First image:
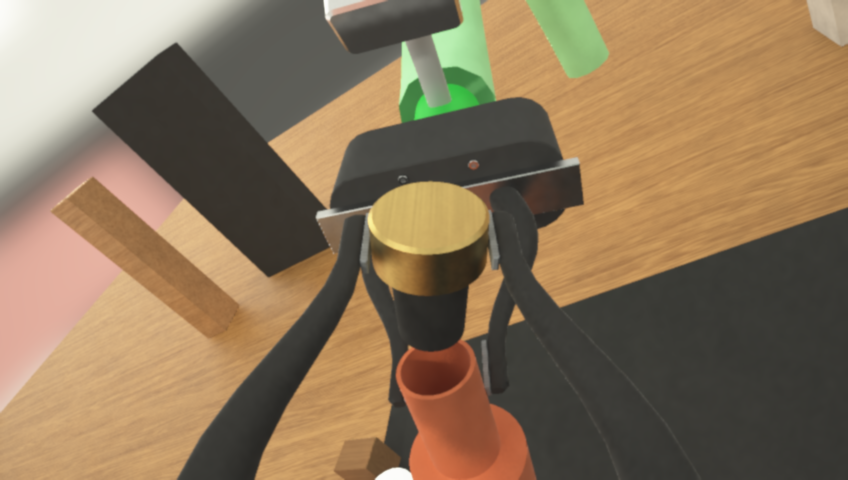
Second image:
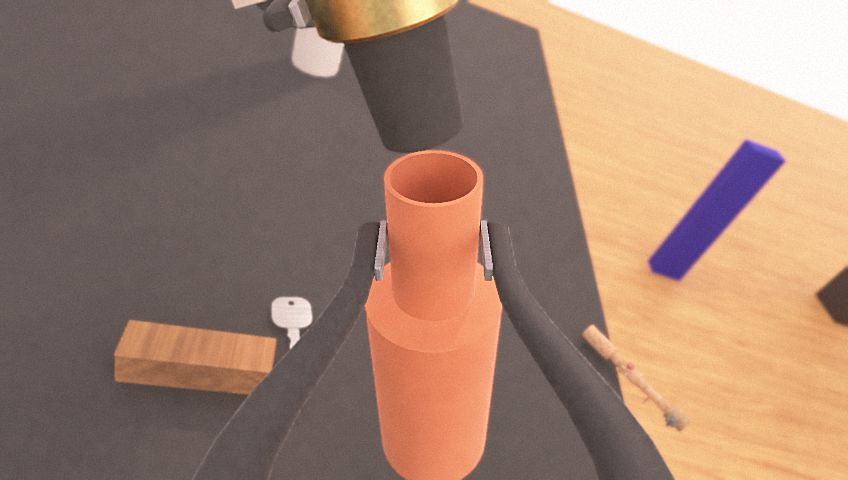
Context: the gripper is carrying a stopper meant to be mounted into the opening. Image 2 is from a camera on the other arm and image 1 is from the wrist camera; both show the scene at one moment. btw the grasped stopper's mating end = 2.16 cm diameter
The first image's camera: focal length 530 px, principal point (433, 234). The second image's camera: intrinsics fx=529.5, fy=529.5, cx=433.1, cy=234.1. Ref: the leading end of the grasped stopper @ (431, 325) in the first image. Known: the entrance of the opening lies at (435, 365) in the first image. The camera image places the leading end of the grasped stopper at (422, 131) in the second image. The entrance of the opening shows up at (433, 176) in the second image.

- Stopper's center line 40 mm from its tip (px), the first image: (428, 216)
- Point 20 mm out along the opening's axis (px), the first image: (417, 318)
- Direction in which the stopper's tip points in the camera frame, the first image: [0.02, 0.79, 0.61]
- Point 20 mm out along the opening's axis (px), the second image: (433, 104)
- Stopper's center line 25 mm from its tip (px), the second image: (392, 22)
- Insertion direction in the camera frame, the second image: [0.00, 0.76, 0.65]
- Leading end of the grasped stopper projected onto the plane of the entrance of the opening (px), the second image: (423, 182)
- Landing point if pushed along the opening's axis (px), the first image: (443, 358)
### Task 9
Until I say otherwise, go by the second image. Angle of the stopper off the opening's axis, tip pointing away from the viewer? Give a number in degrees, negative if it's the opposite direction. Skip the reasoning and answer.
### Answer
-4
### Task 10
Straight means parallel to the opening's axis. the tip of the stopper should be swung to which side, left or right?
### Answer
left
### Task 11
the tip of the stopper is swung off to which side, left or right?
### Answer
right
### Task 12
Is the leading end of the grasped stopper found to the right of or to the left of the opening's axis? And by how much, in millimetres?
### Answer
Left, 2.5 mm
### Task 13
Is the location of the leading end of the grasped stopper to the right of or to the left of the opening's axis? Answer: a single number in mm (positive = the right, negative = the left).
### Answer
-2.5
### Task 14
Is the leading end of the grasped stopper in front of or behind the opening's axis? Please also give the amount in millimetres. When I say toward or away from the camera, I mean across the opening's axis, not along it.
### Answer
In front, 2.3 mm
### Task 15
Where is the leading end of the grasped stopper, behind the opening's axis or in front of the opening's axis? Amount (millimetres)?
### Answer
In front, 2.3 mm
